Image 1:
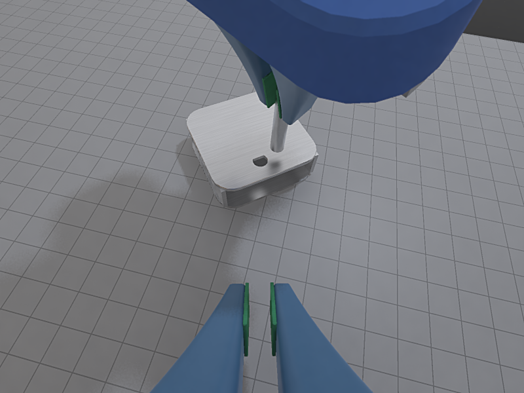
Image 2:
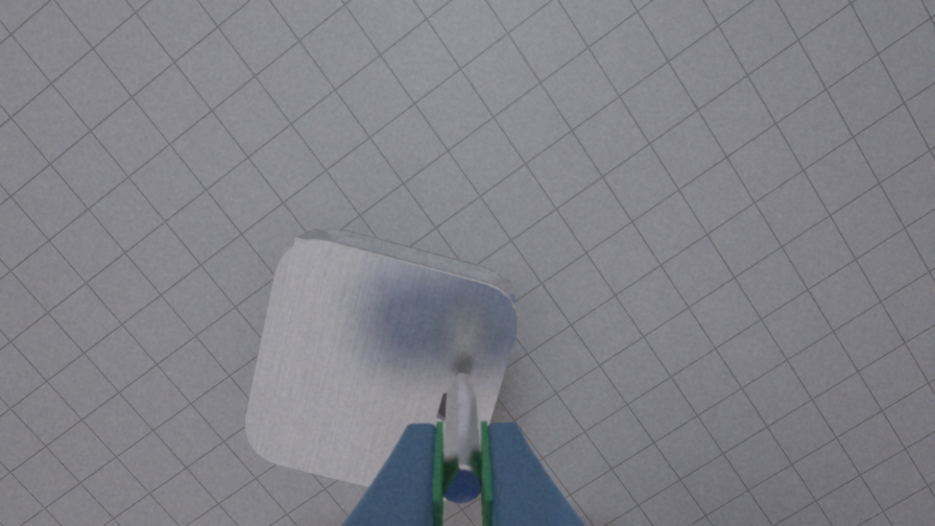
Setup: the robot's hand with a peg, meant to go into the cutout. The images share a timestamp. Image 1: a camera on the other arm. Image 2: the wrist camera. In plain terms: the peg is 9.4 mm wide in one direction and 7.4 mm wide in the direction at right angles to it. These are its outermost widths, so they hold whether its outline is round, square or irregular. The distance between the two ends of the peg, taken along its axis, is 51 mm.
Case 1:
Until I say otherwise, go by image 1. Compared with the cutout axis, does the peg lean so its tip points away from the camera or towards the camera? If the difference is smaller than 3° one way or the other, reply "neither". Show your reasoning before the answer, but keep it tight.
If it were straight, the peg would be seen about 40° from end-on
It's seen about 39° from end-on
Its rear end leans 40 - 39 = 1° towards the camera, so its tip points away from the camera
Final answer: neither

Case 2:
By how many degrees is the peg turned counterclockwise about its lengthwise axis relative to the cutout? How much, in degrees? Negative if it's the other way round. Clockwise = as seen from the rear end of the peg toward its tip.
-14

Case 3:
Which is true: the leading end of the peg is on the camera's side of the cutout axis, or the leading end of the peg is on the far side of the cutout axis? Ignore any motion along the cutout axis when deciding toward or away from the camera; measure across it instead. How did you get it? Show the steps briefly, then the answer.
Image 1: tip at (276, 147), cutout at (260, 160)
Image 2: tip at (460, 386), cutout at (449, 407)
Let g be the gap along the axis, d the offset away from image 1's camera, and s the offset to the right in image 1
s ≈ 10.6 mm
In image 1 it looks 9.2 mm out along the axis: 0.61 g + 0.79 d - 0.04 s = 9.2
In image 2 it looks -6.5 mm out along the axis: 0.44 g - 0.59 d - 0.68 s = -6.5
Solving: g = 8.8 mm, d = 5.4 mm
Final answer: far side

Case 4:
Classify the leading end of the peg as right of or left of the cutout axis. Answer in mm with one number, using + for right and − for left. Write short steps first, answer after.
Tip at (276, 147), cutout at (260, 160)
Gap along the axis ≈ 8.7 mm
Pushed straight in, it lands at (275, 155)
Its miss has a component of 15.1 px right
Scale that way ≈ 1.43 px/mm
Offset = 15.1 / 1.43 = 10.6 mm
Final answer: 10.6
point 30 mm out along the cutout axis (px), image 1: (261, 129)
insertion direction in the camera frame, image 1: [-0.04, 0.49, 0.87]
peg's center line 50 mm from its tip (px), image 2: (460, 484)
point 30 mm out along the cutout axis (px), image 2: (445, 458)
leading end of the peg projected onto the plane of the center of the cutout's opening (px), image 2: (460, 375)
